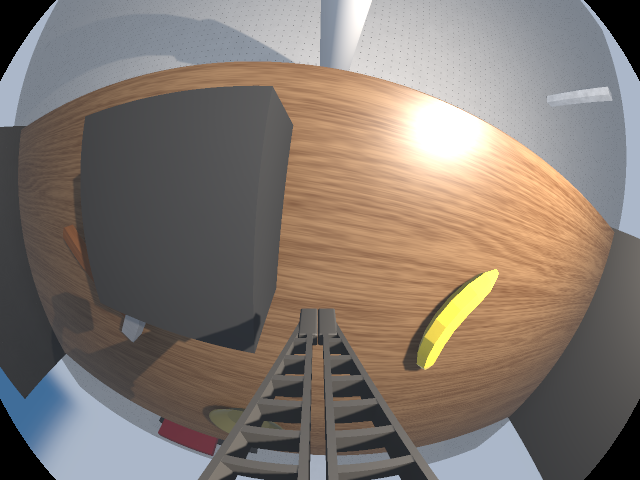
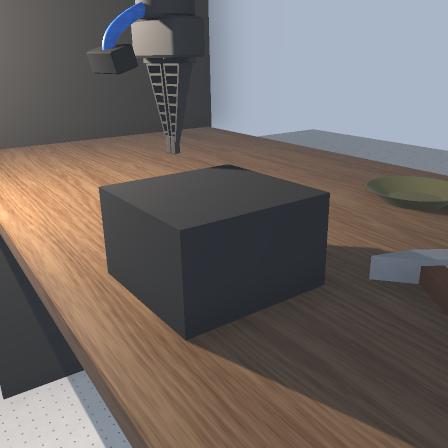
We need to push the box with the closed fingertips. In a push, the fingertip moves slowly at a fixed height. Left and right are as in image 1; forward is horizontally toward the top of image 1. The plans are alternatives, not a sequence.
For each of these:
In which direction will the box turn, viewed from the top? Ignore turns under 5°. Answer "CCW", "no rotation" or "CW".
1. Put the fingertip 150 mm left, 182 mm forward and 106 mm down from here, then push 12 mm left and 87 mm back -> CCW
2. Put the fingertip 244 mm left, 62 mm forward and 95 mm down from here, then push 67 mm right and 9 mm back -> no rotation
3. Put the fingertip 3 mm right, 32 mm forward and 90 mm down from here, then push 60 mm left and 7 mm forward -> no rotation
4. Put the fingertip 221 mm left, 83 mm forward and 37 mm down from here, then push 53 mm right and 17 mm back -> no rotation
